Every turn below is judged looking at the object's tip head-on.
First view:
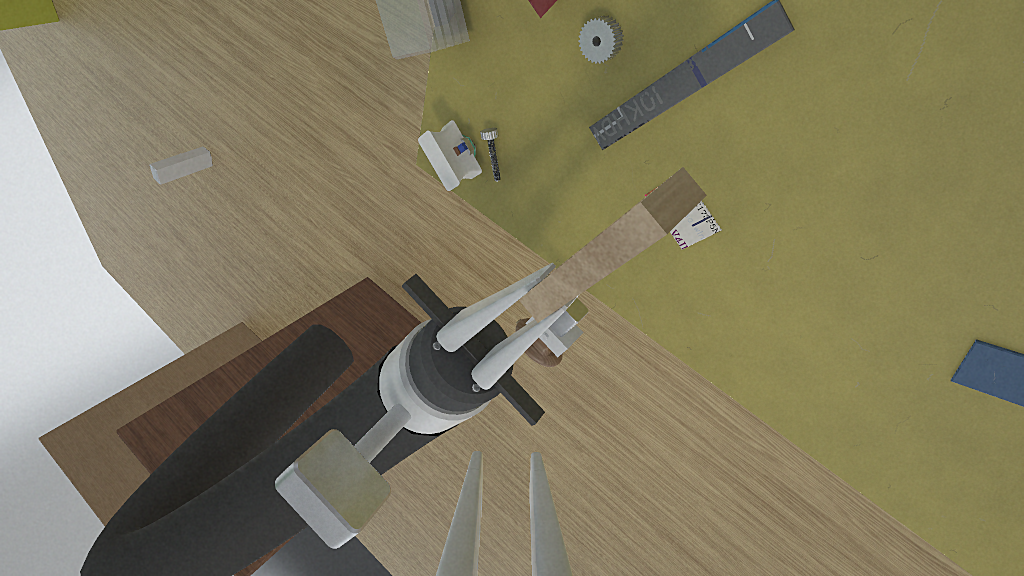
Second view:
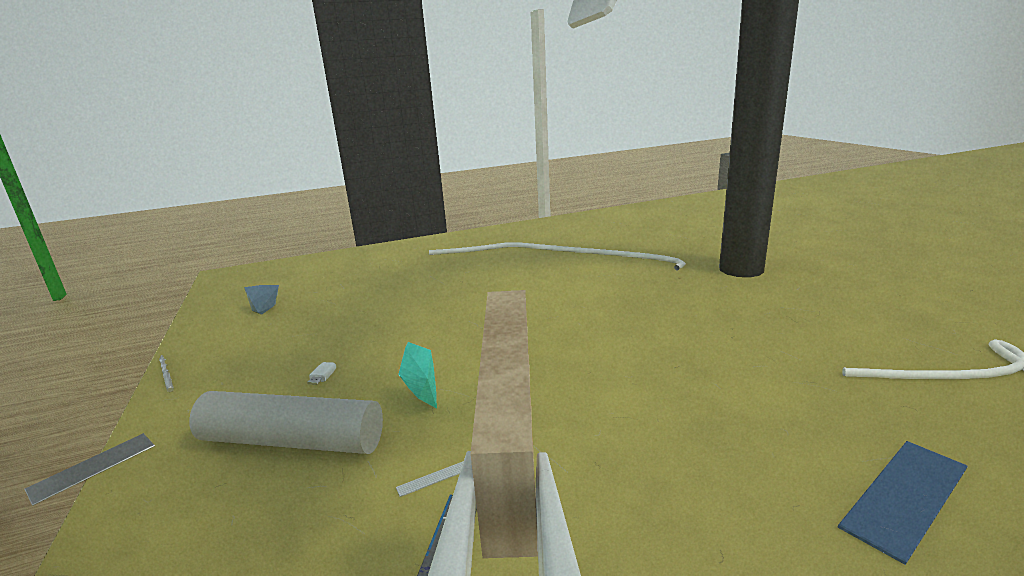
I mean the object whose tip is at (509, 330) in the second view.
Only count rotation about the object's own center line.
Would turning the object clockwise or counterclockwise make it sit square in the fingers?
counterclockwise
